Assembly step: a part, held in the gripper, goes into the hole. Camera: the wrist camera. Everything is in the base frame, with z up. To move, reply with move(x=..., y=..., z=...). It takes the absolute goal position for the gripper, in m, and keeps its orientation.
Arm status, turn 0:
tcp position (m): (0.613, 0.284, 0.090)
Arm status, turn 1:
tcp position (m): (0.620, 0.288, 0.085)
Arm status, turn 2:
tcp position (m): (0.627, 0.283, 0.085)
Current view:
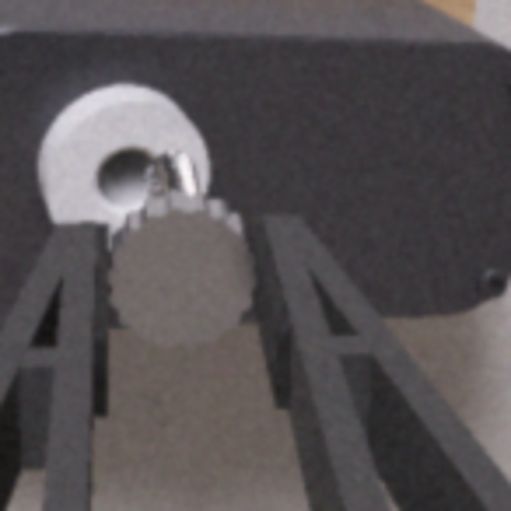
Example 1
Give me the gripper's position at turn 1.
(0.620, 0.288, 0.085)
